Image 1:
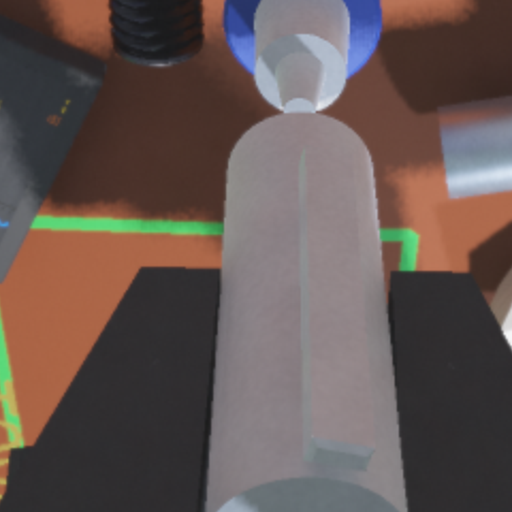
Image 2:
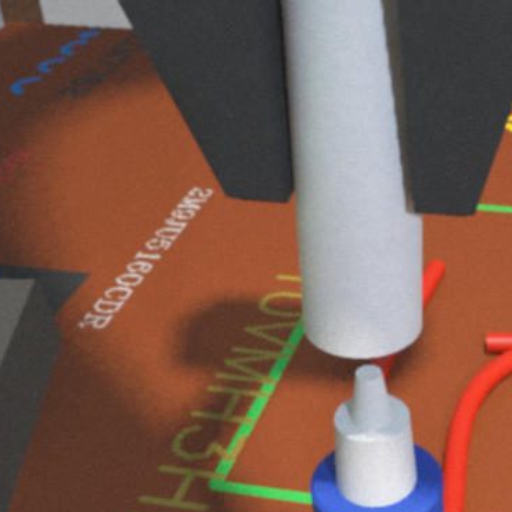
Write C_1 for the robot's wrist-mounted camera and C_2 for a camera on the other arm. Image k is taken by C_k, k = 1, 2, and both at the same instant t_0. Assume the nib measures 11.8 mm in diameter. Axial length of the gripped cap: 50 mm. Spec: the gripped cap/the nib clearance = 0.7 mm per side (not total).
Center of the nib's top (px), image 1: [299, 111]
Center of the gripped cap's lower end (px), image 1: [300, 173]
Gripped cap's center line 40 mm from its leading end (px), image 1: [305, 448]
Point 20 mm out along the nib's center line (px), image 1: [295, 223]
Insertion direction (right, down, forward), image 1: [0.02, -0.67, 0.74]
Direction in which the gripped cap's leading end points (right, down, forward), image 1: [-0.01, -0.64, 0.77]
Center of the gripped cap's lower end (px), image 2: [363, 325]
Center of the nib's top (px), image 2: [368, 372]
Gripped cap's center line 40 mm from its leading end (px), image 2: [353, 25]
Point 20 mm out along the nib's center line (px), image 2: [359, 248]
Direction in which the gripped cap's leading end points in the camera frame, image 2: [-0.01, 0.84, 0.55]
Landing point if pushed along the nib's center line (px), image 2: [367, 380]
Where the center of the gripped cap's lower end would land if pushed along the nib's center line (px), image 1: [301, 124]
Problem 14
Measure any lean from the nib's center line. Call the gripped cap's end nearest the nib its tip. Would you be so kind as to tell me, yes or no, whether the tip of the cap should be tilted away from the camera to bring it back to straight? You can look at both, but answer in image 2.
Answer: Yes
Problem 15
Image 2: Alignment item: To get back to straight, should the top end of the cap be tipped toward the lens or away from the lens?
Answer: The top end should be tipped 1.6° toward the lens.
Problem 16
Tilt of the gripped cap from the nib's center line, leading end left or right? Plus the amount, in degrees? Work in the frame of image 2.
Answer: Left, 2.1 degrees
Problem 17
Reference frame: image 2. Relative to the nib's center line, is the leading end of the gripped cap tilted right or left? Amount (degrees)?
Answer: Left, 2.1 degrees
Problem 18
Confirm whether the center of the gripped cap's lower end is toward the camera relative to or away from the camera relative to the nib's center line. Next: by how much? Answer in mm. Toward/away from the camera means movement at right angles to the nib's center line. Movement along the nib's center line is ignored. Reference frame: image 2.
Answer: Toward, 2 mm
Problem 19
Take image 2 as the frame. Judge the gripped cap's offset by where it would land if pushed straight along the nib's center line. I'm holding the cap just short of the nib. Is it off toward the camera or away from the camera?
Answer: It's off toward the camera.
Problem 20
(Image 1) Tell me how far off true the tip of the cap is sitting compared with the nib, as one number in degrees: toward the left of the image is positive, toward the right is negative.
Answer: 1.5°
